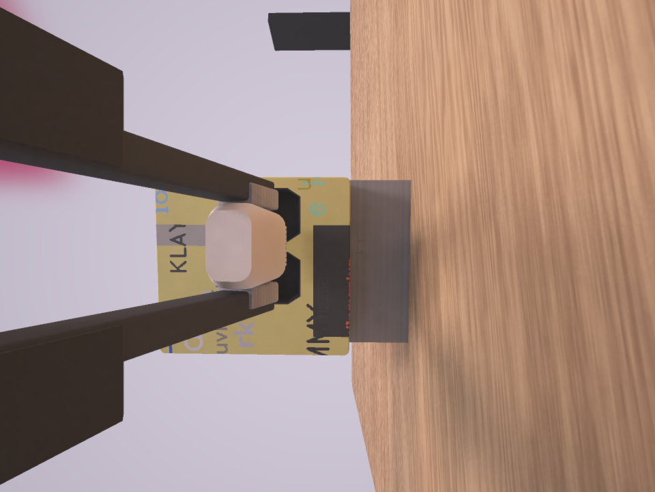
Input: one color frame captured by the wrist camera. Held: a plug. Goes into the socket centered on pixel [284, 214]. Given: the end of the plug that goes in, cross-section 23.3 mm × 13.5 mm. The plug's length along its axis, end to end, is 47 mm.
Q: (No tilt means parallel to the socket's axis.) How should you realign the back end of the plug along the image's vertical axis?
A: Tilt it down
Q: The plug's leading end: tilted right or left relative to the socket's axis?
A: Right
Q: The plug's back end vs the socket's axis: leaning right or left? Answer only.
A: Left
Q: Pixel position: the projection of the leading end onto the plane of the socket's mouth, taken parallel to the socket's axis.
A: (276, 244)
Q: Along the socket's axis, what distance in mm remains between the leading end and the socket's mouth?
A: Unclear when looking along the axis: probably 4 to 21 mm. A side view would help.
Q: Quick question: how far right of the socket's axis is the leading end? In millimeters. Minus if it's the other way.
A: -3.6
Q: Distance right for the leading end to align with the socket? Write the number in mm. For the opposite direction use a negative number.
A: 3.6
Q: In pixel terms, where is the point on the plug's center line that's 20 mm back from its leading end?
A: (257, 245)
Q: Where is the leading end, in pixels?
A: (271, 245)
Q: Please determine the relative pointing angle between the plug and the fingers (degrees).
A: 16.0
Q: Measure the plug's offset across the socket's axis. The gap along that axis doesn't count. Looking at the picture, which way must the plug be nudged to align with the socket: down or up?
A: Up
